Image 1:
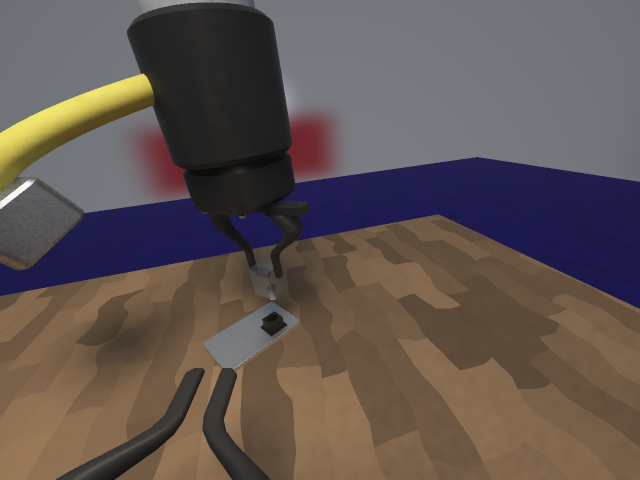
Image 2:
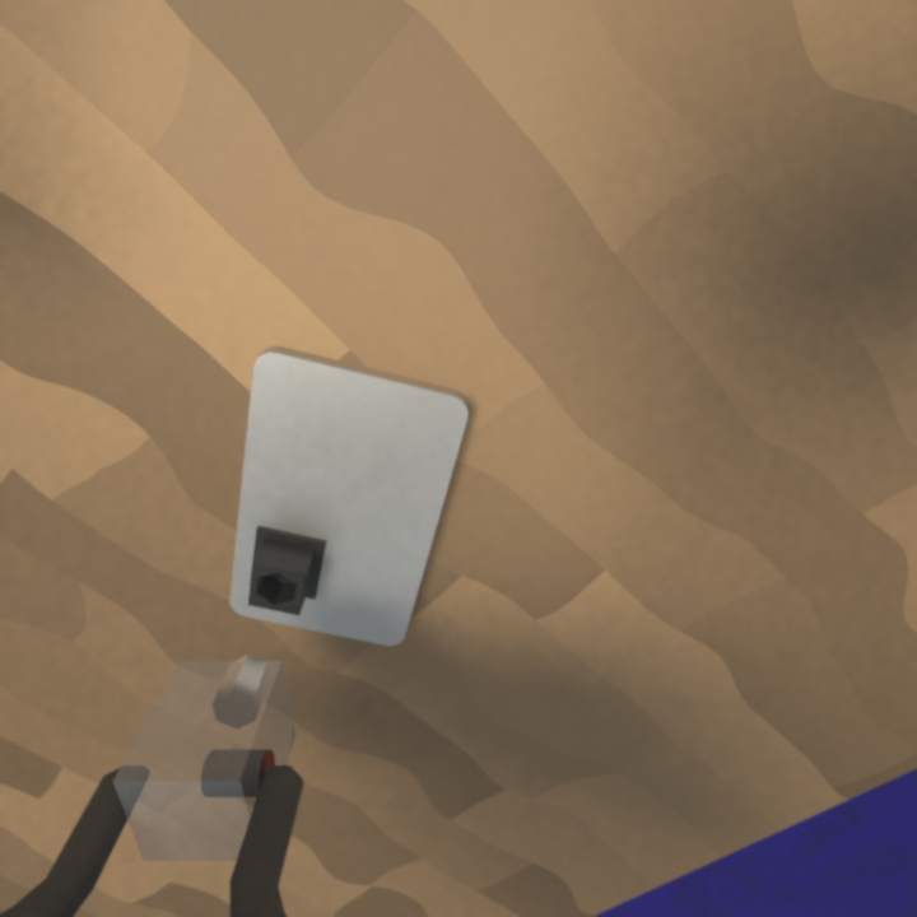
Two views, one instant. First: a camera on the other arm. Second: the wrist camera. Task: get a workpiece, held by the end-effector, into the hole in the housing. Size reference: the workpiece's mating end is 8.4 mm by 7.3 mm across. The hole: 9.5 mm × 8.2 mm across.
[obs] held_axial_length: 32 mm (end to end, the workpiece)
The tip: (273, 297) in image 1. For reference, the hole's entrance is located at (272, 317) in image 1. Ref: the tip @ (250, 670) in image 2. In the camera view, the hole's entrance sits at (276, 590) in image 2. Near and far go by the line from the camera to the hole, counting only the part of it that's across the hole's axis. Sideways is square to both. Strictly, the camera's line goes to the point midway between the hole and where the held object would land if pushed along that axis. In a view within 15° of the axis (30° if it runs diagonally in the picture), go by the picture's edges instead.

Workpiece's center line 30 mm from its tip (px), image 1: (266, 266)
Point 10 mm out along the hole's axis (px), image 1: (270, 308)
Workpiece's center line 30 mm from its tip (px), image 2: (193, 811)
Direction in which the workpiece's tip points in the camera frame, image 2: [0.01, -0.45, 0.89]
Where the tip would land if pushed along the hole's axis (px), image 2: (275, 608)
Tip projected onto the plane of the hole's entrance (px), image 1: (277, 314)
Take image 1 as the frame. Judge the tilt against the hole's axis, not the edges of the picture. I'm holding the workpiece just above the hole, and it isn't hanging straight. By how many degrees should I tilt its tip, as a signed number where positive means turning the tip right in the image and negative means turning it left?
-3°
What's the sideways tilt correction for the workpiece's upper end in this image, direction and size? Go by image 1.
Right, 3°
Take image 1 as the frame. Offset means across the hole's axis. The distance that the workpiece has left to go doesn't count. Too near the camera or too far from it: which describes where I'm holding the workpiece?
Too far from it.
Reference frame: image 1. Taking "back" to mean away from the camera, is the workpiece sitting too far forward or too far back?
too far back
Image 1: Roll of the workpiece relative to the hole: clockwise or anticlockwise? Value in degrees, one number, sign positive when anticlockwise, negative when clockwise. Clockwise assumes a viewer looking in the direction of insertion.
15
